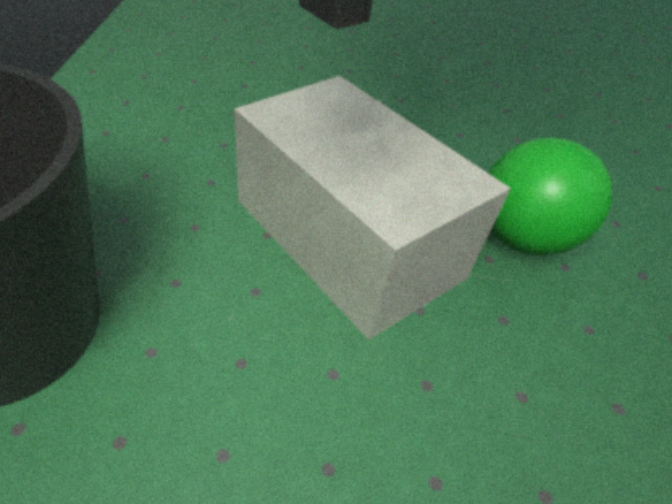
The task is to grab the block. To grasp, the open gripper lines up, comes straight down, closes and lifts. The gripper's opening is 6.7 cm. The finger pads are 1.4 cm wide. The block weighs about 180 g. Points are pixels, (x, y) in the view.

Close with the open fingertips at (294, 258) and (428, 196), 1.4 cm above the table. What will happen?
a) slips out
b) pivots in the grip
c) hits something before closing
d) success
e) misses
d
